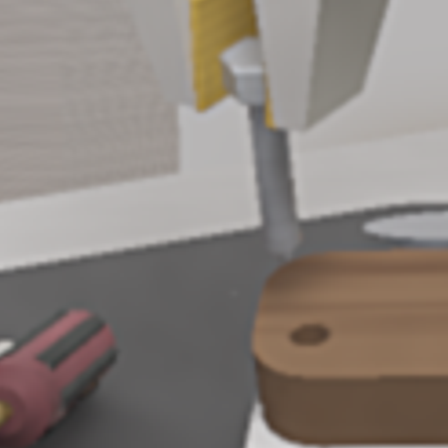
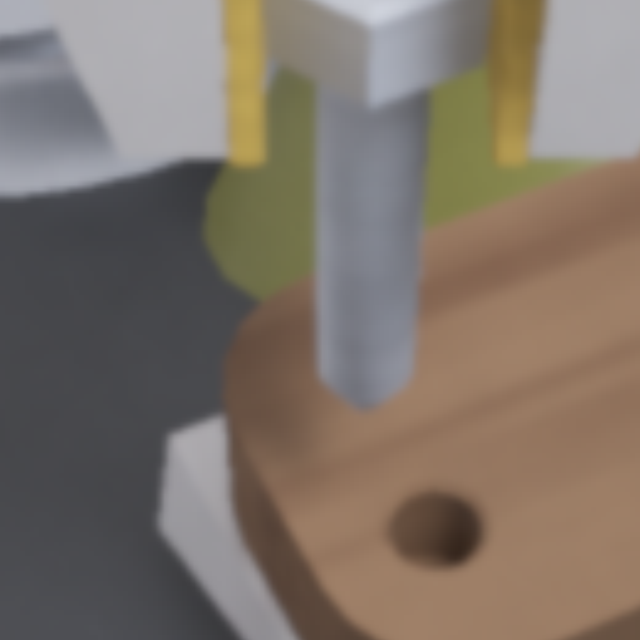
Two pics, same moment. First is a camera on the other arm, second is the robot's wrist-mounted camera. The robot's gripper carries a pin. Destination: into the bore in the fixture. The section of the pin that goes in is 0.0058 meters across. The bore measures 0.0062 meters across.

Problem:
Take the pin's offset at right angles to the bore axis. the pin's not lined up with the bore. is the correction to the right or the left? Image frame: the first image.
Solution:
to the right

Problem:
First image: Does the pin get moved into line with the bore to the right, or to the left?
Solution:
right

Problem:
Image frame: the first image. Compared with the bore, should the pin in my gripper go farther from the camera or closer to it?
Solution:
It should go closer to the camera.
